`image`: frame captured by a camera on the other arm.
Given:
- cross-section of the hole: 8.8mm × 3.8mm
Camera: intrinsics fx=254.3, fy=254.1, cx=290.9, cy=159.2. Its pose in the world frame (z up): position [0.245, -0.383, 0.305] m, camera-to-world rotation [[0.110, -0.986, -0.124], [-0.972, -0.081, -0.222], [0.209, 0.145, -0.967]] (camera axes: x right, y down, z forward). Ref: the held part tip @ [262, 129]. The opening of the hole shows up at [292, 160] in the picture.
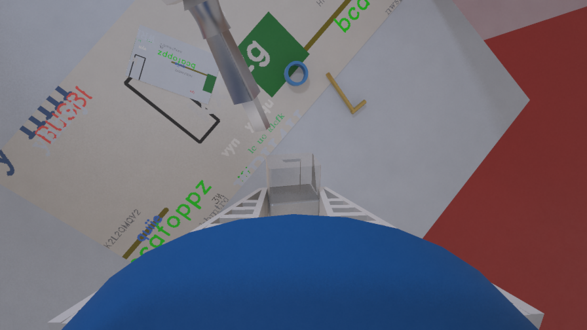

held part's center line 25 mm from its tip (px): [236, 75]
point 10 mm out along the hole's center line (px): [291, 138]
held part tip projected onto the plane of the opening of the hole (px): [263, 156]

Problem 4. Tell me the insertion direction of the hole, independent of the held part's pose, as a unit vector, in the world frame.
[-0.97, -0.16, -0.21]

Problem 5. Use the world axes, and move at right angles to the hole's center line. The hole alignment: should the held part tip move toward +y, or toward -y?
-y

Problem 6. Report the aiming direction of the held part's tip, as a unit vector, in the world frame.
[-0.79, -0.50, -0.35]

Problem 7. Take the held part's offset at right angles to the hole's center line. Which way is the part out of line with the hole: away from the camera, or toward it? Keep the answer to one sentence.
It is out of line away from the camera.

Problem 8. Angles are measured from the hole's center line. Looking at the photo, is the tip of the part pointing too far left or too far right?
It's pointing too far right.

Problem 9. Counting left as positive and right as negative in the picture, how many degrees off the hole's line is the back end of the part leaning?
20°

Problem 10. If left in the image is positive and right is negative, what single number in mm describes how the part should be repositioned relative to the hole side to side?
-13 mm

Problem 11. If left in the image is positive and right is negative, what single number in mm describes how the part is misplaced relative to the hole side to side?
+13 mm

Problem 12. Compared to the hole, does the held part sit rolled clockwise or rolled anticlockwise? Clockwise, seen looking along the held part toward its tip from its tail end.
clockwise

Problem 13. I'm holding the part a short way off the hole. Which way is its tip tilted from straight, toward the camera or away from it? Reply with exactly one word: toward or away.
away

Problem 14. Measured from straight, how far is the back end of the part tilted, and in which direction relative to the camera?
14°, toward the camera
